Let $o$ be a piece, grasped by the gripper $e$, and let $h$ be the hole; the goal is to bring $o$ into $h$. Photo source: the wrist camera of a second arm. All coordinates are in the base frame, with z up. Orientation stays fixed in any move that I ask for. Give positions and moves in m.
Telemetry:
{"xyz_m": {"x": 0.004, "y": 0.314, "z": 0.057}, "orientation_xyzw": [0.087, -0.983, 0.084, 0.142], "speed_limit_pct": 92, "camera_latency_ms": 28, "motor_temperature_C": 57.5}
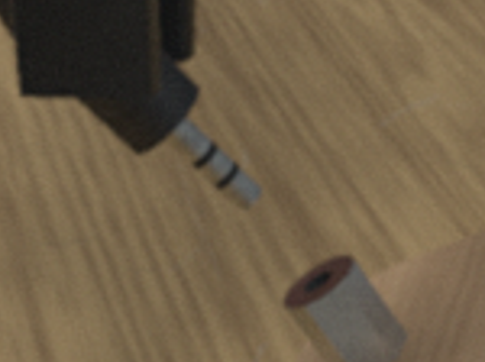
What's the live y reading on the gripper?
0.314 m
